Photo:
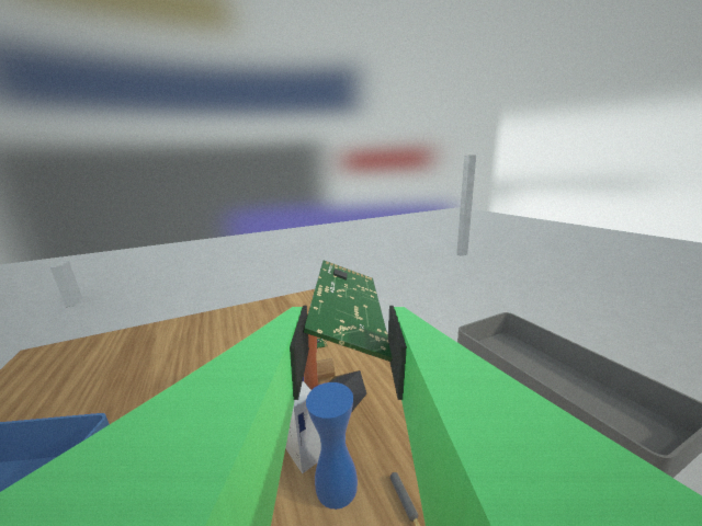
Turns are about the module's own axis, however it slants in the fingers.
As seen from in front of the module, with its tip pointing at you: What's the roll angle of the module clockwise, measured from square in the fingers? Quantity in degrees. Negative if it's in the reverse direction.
-21
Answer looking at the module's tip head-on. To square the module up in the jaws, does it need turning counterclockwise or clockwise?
clockwise
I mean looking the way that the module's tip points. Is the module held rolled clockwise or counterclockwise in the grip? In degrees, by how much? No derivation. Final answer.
clockwise, 21 deg
